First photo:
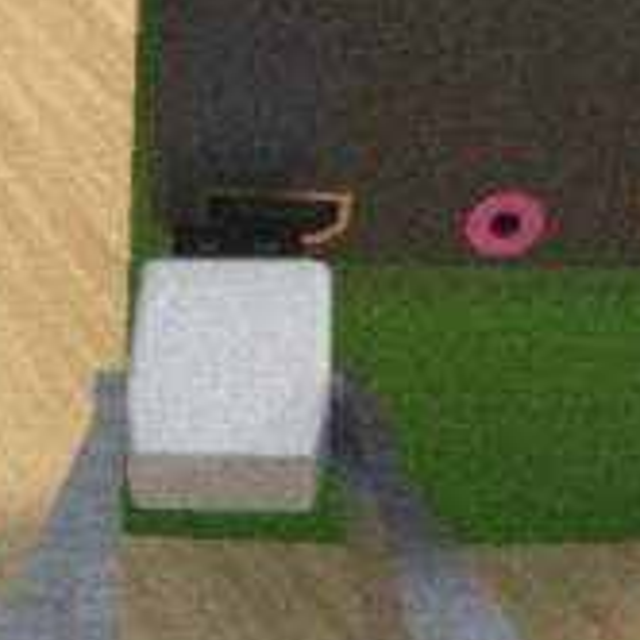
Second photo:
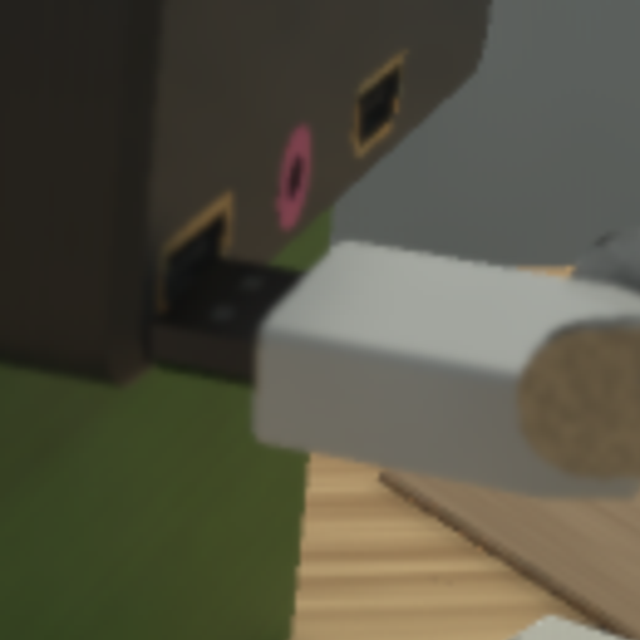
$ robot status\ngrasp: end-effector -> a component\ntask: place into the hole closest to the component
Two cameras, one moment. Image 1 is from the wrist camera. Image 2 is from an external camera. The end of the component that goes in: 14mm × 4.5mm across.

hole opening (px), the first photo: [272, 216]
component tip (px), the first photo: [239, 238]
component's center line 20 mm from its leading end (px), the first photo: [231, 363]
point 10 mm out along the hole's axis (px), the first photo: [274, 275]
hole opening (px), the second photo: [194, 263]
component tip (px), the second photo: [181, 316]
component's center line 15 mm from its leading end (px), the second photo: [376, 352]
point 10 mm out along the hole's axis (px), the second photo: [323, 285]
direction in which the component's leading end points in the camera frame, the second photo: [-0.91, -0.19, 0.37]
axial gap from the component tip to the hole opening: 0 mm
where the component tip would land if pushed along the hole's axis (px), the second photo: [176, 315]
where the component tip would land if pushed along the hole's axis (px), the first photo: [239, 236]

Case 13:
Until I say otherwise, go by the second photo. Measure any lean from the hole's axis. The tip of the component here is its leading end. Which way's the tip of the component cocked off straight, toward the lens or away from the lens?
Away

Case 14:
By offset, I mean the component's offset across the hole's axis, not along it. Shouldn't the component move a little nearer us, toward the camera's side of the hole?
No

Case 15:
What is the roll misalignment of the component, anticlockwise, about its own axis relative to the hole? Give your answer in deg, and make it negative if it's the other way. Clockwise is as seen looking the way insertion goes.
5

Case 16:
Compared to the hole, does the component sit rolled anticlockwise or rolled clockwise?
anticlockwise

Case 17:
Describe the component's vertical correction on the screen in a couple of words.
Move it up
